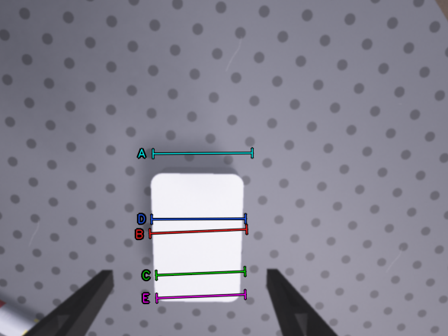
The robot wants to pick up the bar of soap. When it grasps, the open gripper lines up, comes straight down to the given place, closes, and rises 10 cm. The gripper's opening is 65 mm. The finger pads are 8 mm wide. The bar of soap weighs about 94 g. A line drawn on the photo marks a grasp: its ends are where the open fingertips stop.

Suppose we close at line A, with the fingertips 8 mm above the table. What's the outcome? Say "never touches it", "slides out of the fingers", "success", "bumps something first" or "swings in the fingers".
never touches it
